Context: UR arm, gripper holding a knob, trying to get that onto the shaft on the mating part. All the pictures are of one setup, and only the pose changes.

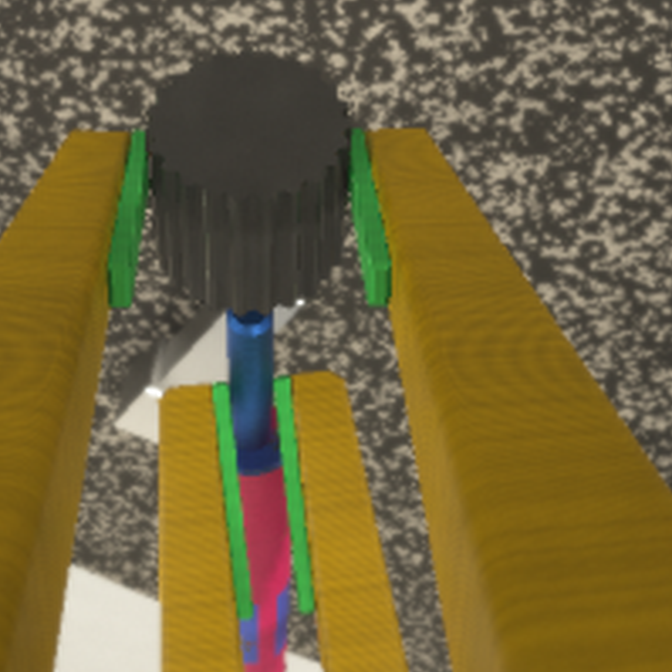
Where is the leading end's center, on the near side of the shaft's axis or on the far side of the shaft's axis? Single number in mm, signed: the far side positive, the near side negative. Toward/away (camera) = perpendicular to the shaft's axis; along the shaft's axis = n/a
0.0
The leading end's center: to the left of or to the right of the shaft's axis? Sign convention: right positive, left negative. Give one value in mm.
0.0
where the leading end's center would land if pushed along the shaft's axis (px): (249,312)

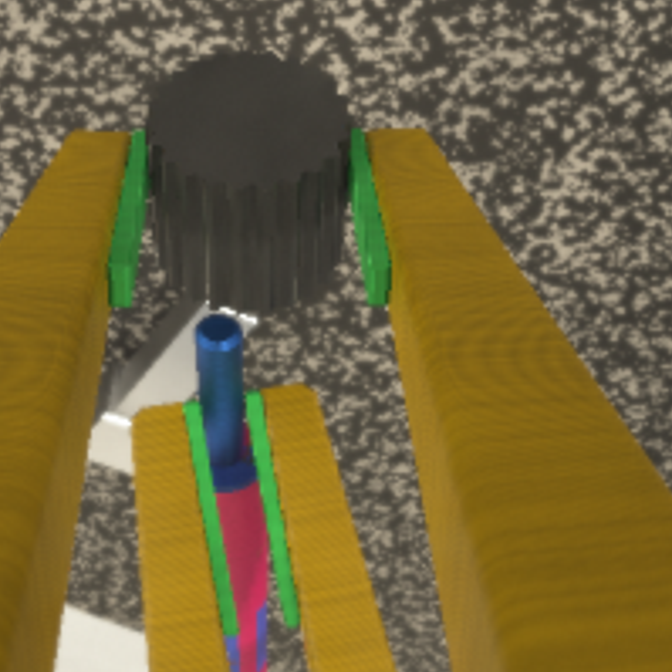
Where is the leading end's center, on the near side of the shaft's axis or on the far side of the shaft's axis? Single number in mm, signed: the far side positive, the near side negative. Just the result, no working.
0.6
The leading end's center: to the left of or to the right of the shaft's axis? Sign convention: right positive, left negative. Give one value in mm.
3.7
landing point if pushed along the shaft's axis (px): (249,323)
